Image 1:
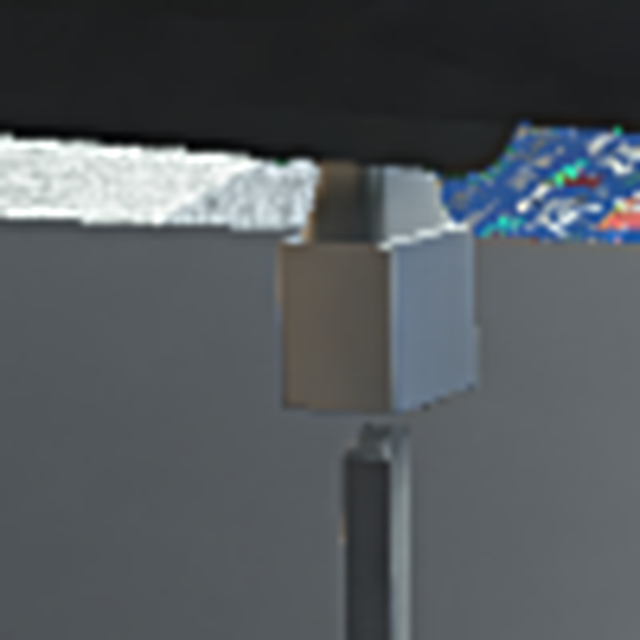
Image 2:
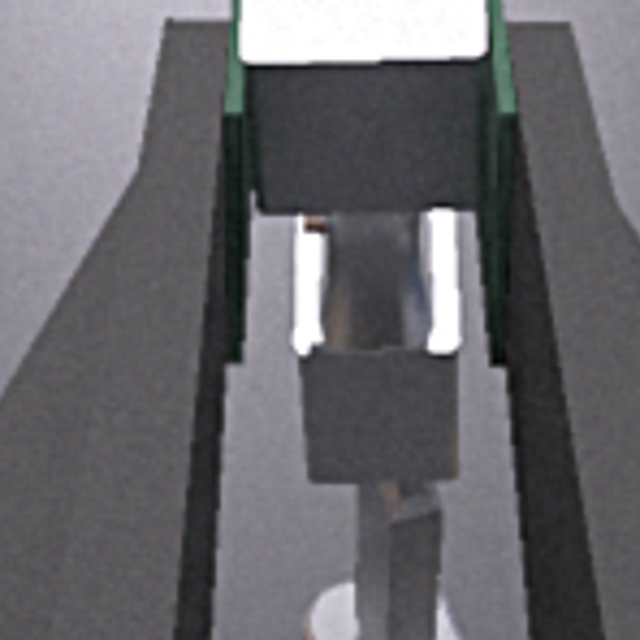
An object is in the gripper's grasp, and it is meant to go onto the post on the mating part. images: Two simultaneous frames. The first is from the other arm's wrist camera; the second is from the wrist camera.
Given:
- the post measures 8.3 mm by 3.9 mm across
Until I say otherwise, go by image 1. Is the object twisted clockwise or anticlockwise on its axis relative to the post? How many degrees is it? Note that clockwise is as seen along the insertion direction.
Clockwise, 16°
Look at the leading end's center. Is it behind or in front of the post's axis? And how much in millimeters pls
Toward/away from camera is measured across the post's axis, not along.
Behind, 4 mm
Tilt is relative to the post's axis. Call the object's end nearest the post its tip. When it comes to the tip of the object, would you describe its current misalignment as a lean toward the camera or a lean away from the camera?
Toward
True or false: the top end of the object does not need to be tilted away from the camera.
True
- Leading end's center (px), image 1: (380, 398)
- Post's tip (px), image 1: (376, 434)
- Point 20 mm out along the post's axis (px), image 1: (373, 190)
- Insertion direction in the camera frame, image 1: [0.02, 0.97, 0.24]
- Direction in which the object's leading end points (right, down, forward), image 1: [0.03, 0.99, 0.16]
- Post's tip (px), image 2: (401, 461)
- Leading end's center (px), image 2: (382, 404)
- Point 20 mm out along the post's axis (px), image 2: (409, 278)
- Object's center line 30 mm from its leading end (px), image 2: (368, 92)
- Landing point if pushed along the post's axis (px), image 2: (381, 421)
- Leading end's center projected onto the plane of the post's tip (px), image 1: (381, 422)
